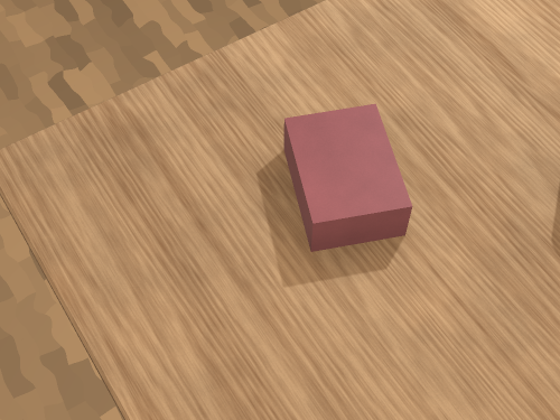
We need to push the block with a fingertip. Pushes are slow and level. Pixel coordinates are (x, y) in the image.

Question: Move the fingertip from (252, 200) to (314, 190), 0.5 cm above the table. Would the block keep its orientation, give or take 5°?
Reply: Yes
